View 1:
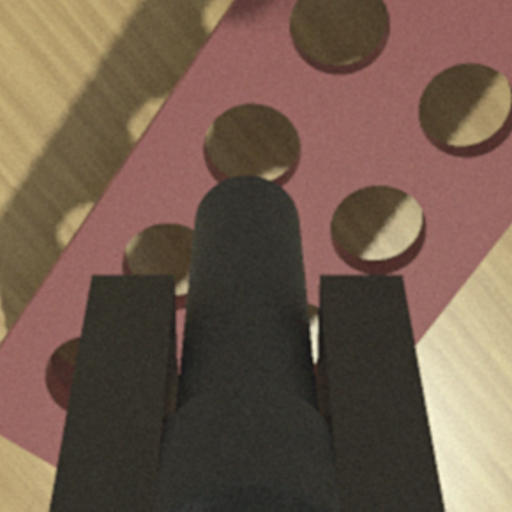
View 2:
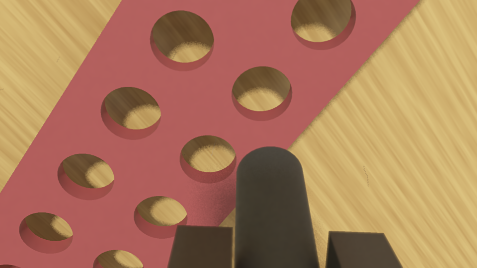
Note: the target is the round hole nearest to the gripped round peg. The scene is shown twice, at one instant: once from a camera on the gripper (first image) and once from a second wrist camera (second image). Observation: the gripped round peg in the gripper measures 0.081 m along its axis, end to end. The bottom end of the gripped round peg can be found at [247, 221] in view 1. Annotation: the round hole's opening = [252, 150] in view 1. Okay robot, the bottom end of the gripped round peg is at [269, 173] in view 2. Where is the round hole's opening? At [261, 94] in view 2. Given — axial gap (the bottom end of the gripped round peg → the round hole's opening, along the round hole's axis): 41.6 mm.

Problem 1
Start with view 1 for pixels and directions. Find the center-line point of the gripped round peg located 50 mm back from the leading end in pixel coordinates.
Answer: [247, 392]
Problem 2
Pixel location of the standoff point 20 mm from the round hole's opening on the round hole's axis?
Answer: [250, 187]
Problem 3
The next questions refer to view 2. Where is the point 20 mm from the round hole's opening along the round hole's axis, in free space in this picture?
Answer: [265, 124]
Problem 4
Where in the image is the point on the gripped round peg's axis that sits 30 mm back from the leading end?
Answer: [275, 249]
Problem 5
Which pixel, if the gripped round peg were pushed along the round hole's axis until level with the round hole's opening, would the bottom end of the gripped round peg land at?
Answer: [261, 101]
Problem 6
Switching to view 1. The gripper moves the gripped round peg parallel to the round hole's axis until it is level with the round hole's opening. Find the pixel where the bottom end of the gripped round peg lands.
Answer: [252, 137]
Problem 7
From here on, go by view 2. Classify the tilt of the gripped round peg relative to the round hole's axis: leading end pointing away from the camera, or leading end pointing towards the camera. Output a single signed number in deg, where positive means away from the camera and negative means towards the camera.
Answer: 1
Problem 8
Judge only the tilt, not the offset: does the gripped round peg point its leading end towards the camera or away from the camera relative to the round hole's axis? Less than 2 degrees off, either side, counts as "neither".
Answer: neither
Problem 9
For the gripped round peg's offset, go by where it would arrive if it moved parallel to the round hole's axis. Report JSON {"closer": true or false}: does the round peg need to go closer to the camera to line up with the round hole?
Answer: {"closer": true}
